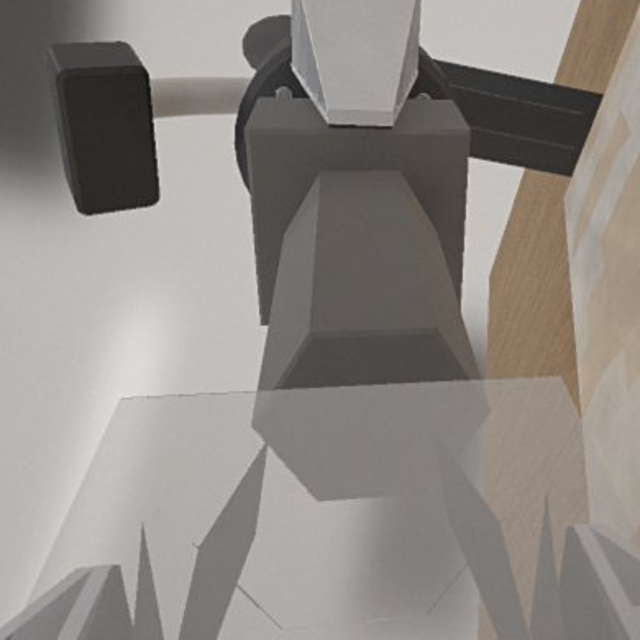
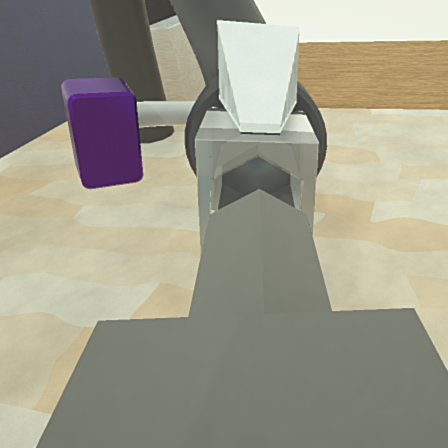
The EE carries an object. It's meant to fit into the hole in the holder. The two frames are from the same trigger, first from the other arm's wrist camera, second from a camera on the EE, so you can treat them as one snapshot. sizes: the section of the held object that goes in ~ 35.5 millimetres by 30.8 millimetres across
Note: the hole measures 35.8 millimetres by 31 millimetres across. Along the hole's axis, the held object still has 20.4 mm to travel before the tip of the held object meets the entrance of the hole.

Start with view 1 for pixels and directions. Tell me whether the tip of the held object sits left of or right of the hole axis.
Right
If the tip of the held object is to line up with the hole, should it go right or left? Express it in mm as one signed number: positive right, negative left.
-3.3
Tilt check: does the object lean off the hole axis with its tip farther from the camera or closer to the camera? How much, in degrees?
0.0 degrees
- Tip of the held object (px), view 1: [374, 421]
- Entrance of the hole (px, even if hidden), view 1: [353, 527]
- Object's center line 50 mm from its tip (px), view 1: [364, 271]
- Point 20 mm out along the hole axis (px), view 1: [351, 423]
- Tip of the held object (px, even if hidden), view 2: [258, 238]
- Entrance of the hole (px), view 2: [257, 203]
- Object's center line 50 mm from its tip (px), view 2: [261, 343]
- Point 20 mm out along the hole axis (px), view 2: [258, 228]
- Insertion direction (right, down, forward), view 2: [-0.17, -0.41, 0.89]
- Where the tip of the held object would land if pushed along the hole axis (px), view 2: [258, 212]
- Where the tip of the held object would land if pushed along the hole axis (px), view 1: [381, 526]
